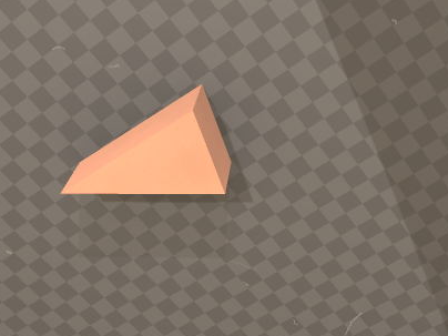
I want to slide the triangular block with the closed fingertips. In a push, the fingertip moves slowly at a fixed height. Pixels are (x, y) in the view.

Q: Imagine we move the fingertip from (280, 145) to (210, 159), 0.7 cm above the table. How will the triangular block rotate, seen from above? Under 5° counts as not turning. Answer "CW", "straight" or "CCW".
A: CW
